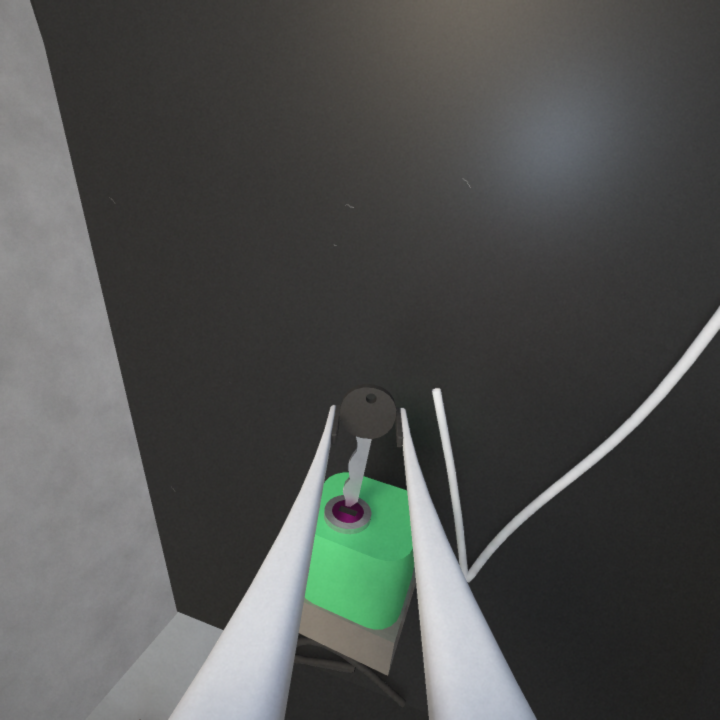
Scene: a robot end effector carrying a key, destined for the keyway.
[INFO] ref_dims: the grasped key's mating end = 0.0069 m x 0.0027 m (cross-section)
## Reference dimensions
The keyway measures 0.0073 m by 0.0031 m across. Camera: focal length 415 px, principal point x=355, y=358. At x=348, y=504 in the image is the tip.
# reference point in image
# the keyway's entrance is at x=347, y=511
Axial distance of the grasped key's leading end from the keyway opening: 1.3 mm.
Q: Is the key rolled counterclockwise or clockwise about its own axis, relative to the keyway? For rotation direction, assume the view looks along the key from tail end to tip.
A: counterclockwise
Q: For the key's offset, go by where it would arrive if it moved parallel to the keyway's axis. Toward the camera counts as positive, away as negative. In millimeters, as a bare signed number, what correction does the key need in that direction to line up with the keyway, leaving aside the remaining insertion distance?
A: 2
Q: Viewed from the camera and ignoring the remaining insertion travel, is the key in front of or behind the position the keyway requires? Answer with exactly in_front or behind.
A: behind
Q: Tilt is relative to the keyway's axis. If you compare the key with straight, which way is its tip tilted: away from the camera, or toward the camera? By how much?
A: Toward the camera, 4 degrees
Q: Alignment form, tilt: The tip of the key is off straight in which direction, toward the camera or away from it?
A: The tip is off straight by 4° toward the camera.
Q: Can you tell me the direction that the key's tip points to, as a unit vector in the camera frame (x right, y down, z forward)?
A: [-0.18, 0.93, 0.31]
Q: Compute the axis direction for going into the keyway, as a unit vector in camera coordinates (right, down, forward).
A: [-0.09, 0.92, 0.38]
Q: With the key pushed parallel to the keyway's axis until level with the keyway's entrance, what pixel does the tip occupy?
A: x=347, y=506
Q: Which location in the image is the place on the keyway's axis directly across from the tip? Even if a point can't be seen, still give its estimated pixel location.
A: x=348, y=508
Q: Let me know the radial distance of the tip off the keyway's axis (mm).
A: 2
